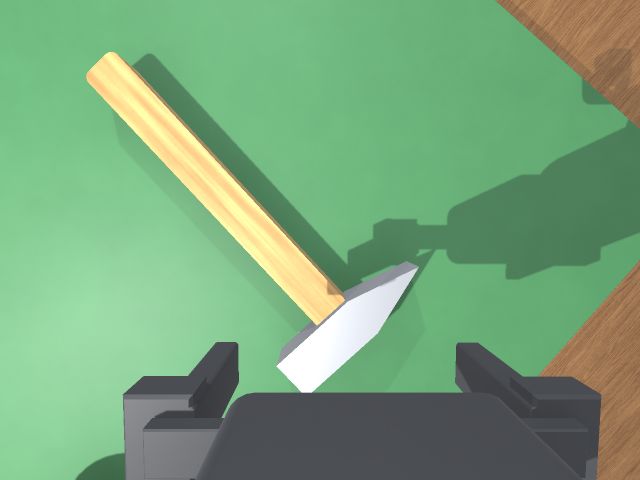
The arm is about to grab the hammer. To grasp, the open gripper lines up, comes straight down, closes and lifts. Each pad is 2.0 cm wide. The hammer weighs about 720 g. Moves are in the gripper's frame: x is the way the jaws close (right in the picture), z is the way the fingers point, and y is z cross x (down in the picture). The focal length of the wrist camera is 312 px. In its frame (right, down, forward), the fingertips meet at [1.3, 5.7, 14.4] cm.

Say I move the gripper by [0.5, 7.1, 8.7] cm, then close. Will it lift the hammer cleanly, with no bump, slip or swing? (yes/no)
no

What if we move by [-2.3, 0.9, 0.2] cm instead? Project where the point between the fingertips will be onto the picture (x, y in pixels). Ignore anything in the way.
[298, 380]

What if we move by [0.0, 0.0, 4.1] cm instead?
[340, 332]

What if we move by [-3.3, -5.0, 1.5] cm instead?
[280, 252]

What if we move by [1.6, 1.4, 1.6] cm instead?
[374, 376]

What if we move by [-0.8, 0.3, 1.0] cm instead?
[328, 360]

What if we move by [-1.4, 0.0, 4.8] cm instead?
[317, 327]

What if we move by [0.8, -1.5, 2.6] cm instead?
[357, 315]

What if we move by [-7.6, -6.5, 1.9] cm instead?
[195, 220]
